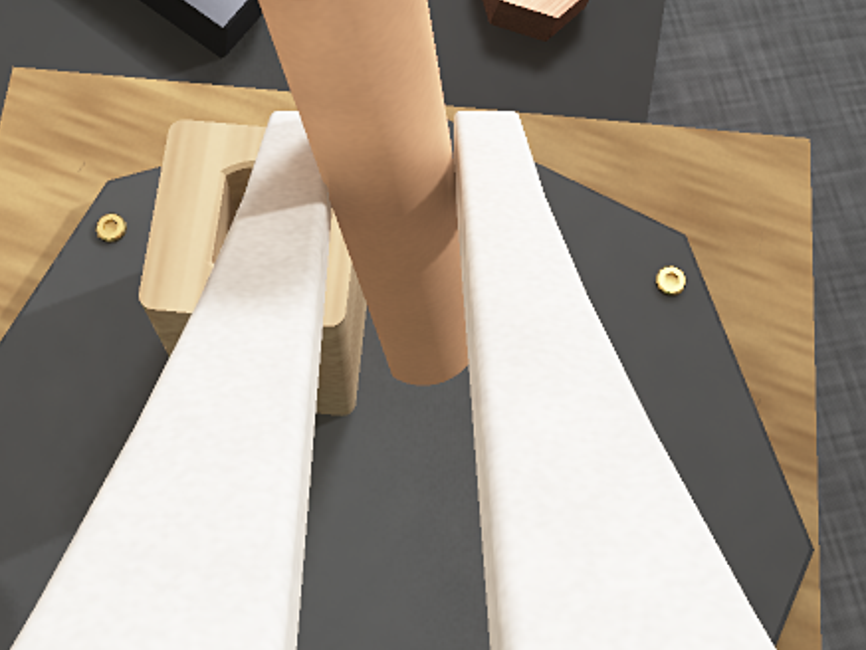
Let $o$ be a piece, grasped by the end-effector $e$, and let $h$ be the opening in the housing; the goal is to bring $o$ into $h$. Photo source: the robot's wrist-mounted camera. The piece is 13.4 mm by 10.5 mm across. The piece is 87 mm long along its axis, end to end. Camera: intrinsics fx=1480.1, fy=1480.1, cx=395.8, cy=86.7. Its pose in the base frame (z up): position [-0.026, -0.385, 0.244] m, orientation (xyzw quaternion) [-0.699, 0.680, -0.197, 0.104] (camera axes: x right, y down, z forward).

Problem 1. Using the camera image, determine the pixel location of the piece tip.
(424, 330)
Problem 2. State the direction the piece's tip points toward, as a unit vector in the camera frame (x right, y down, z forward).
[0.10, 0.47, 0.88]
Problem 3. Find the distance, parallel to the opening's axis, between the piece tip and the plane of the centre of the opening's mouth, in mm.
9 mm
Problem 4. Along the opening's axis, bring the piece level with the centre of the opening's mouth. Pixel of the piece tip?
(423, 350)
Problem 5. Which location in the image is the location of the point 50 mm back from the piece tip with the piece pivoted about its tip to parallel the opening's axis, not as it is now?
(433, 171)
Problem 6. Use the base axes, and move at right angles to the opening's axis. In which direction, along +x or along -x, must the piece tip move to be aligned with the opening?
+x
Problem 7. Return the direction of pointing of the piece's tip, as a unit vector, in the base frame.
[-0.06, -0.24, -0.97]
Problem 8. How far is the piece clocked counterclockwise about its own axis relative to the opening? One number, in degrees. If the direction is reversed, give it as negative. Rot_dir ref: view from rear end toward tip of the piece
6
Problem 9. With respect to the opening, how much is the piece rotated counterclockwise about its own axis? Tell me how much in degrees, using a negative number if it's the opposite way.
6
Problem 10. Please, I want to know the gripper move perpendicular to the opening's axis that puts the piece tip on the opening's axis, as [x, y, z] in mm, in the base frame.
[17.3, 21.5, -3.2]
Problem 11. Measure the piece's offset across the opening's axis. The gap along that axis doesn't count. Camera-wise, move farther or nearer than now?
Farther
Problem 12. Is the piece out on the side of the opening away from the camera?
No
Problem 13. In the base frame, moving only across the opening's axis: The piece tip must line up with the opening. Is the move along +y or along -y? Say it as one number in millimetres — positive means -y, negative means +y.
-21
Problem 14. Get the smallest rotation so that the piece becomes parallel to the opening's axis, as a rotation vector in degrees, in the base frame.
[6, -3, 0]
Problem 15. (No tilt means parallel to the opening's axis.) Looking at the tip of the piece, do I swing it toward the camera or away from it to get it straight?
Away
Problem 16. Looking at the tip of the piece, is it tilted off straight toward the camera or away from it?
Toward
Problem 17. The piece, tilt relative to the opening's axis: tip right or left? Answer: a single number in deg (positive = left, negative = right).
-6
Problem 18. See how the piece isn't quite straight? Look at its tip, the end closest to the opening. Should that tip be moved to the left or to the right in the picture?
Left
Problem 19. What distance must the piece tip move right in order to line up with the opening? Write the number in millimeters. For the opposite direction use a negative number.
-19
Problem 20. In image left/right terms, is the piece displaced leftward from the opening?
No
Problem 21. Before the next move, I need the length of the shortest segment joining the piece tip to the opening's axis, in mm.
28 mm
